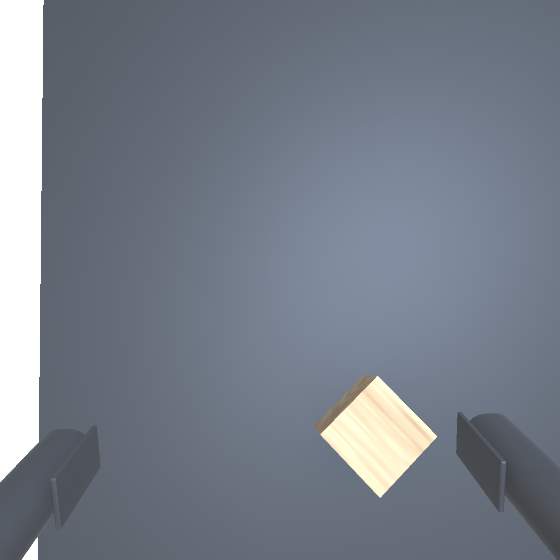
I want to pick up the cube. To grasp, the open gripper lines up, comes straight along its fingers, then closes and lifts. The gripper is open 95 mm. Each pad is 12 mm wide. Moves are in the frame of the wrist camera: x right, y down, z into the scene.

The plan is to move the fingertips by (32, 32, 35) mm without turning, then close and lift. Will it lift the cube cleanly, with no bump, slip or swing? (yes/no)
no
